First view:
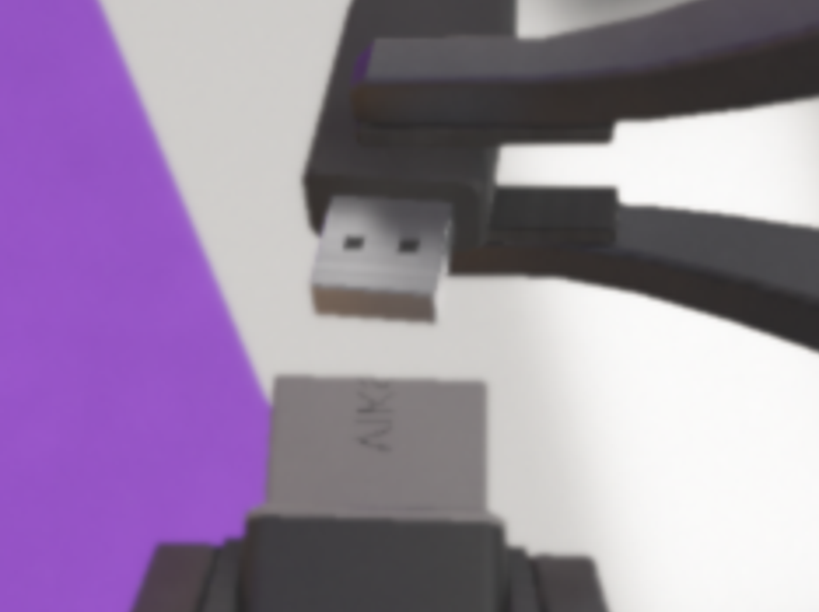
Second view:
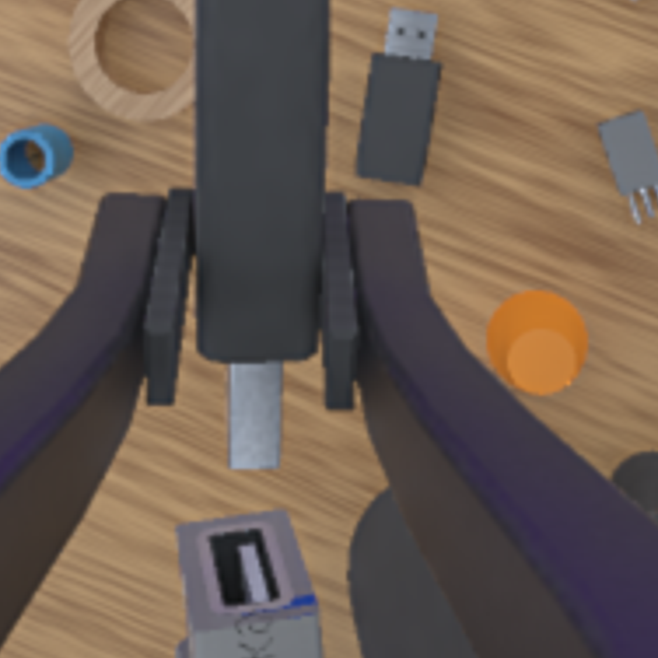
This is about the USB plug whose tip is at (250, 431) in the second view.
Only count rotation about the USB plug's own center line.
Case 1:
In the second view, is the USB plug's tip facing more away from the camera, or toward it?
Away
